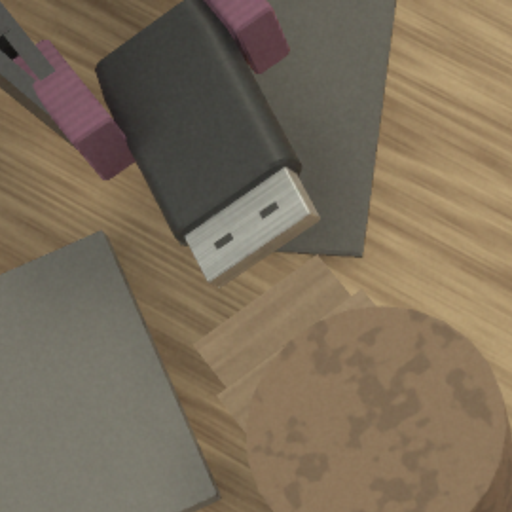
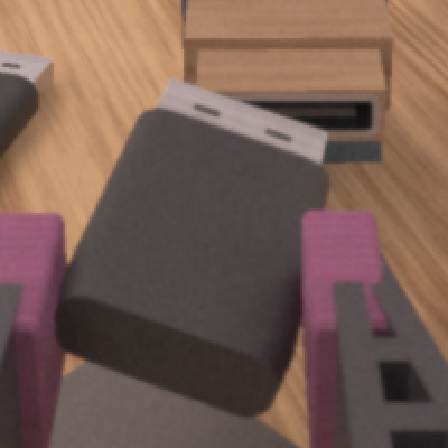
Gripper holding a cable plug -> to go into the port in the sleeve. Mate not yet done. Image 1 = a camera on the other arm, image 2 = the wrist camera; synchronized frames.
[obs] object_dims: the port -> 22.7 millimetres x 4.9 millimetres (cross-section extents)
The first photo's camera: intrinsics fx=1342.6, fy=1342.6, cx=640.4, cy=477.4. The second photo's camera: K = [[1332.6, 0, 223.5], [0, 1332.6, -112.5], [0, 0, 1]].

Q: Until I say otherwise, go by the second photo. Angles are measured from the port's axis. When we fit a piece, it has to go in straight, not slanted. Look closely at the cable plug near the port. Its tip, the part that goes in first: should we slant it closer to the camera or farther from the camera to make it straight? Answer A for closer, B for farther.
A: A

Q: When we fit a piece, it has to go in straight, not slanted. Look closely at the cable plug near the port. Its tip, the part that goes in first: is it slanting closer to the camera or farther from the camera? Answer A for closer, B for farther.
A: B

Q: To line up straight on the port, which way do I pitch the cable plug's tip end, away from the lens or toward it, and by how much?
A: Toward the lens, 1.7°

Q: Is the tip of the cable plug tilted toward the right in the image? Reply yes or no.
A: yes

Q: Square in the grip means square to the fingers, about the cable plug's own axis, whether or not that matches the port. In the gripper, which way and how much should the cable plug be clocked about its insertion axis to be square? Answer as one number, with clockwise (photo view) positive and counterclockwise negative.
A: -16.5°

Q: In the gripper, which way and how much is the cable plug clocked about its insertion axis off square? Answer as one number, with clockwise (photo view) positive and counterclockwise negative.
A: 16.5°

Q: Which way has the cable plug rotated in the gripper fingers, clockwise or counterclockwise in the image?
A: Clockwise

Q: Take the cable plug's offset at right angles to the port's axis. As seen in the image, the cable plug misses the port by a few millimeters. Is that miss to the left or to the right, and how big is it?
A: To the left, 6 mm

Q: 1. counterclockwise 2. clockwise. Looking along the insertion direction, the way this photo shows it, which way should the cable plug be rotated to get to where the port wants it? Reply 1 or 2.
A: 1

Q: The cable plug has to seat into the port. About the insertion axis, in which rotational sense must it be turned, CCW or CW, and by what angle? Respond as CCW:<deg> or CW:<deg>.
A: CCW:16.3

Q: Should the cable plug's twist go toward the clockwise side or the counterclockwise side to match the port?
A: counterclockwise

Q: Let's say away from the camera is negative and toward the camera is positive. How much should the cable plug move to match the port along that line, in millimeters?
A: -4 mm

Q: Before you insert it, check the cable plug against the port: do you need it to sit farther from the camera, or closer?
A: Farther
